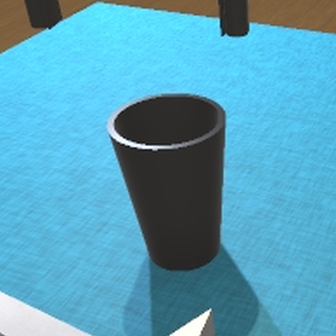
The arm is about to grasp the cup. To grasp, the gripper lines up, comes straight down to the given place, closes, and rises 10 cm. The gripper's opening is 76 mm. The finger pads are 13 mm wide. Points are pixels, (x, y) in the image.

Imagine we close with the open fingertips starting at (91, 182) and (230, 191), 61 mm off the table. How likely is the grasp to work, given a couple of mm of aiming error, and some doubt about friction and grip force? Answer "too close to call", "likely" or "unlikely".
too close to call
